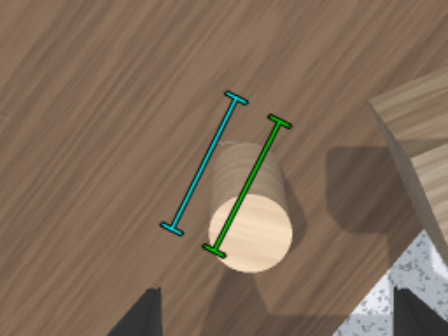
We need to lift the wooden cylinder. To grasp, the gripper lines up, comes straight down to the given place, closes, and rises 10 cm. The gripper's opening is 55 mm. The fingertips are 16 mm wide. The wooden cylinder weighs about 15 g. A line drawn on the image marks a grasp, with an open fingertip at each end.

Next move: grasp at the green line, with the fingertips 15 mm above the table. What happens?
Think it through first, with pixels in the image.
Open fingertips: (214, 250) and (279, 121)
Way in: clear.
The fingers overlap it by 32 mm from their tips.
Width at the pads: 25 mm
Once gripped, the pads press on it head-on.
Weight: about 15 g
Center of mass: (248, 201), 1 mm horizontally from the middle of where it's gripped
The pads can hold that.
Answer: It's held firmly, and lifts cleanly.
